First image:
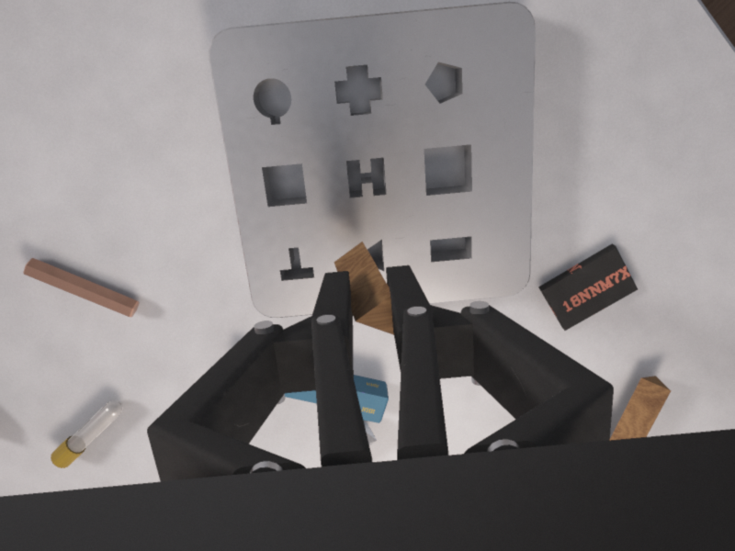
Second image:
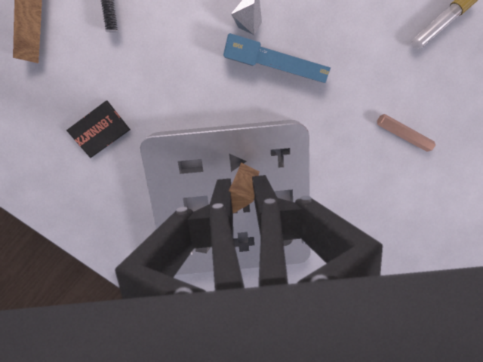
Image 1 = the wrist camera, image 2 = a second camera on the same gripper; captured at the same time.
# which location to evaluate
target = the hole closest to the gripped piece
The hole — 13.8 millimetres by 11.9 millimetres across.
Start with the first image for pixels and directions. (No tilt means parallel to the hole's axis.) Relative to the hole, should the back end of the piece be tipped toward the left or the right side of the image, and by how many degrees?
Toward the left side, 8 degrees
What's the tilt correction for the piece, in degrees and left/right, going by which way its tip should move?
8° right
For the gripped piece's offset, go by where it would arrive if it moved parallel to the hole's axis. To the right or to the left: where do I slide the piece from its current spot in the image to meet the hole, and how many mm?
To the right, 7.6 mm
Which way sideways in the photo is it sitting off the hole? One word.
left
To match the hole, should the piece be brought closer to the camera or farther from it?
Farther
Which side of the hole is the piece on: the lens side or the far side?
the lens side
